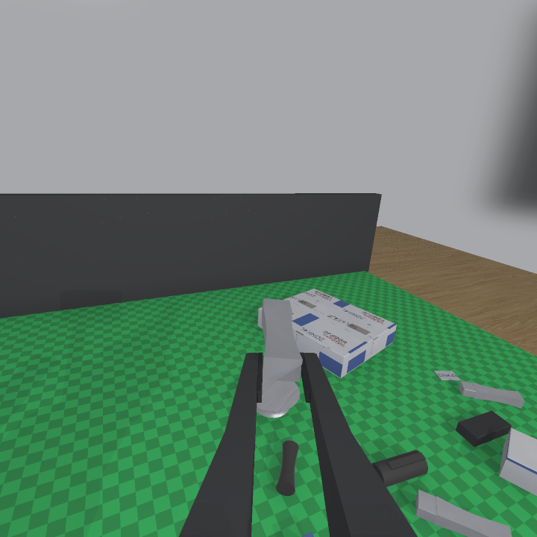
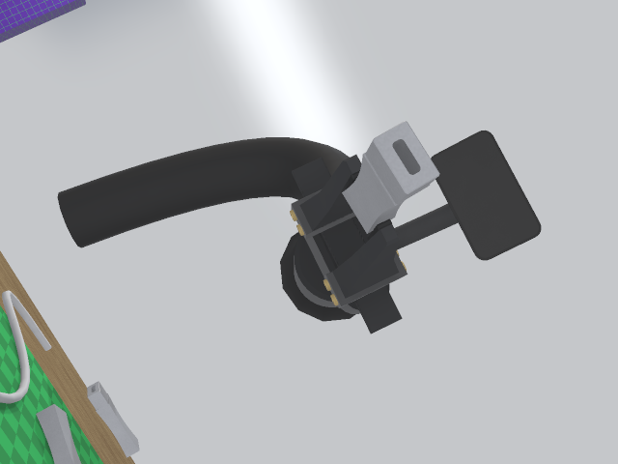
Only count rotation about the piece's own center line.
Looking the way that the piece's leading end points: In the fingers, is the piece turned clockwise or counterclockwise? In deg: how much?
Clockwise, 5°
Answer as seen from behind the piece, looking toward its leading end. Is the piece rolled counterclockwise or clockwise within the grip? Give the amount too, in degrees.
Clockwise, 5°
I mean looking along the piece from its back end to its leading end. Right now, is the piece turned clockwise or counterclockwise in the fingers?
Clockwise
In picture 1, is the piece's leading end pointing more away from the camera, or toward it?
Away
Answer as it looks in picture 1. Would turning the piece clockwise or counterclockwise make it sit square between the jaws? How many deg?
Counterclockwise, 5°
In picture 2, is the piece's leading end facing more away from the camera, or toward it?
Toward
